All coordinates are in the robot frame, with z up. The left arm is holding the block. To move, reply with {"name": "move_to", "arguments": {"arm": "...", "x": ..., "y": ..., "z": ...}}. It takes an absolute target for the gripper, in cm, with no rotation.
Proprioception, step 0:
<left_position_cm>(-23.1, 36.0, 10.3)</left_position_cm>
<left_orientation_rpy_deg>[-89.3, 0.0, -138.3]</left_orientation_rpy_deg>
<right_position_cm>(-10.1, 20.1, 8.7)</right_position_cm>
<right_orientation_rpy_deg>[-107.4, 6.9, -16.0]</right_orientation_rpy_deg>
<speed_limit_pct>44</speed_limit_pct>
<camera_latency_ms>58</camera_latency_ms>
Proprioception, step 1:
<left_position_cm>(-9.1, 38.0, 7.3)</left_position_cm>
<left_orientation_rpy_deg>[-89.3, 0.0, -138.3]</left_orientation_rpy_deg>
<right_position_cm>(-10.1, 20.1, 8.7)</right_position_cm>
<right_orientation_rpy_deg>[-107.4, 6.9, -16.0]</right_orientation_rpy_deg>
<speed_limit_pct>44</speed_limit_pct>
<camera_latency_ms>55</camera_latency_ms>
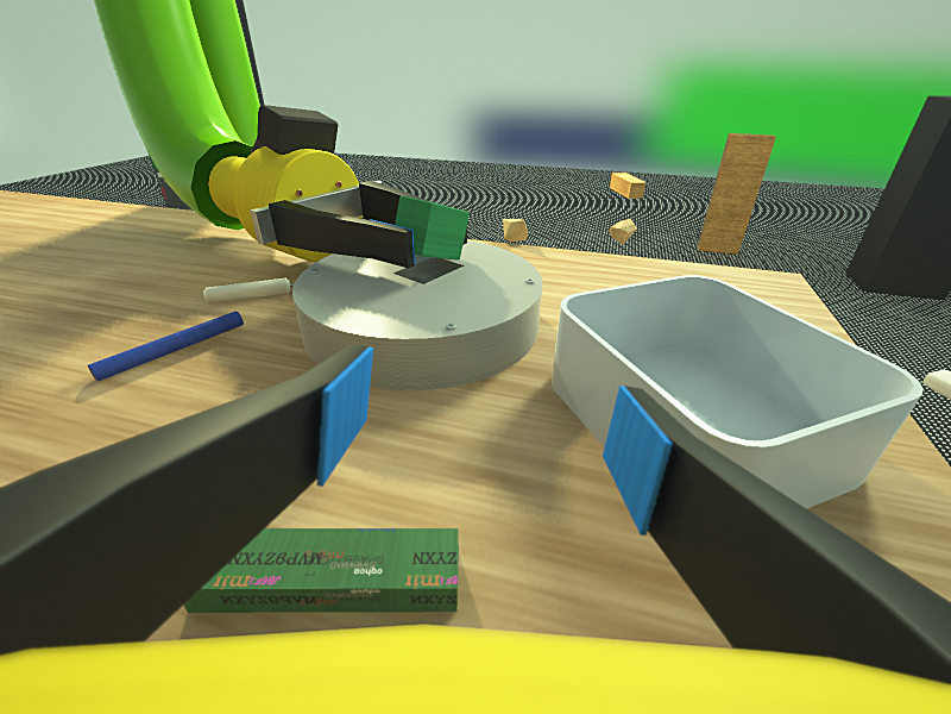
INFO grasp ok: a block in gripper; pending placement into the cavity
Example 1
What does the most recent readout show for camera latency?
55 ms

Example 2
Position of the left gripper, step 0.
(-23.1, 36.0, 10.3)
